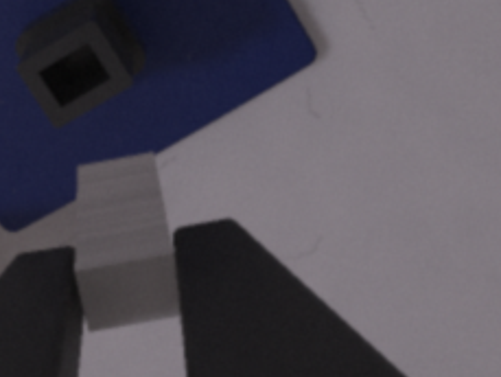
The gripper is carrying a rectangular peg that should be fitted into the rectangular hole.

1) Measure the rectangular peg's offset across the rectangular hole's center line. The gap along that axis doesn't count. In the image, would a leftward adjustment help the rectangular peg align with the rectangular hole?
Yes

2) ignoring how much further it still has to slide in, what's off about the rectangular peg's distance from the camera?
it's too far

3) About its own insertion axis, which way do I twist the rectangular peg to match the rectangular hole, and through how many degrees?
Counterclockwise, through 21 degrees.

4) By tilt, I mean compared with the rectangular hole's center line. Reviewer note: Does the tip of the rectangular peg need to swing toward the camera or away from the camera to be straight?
The tip needs to swing 2° toward the camera.

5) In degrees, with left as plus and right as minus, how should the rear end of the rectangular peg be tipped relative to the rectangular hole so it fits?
+3°

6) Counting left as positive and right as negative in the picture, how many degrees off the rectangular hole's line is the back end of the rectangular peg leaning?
-3°
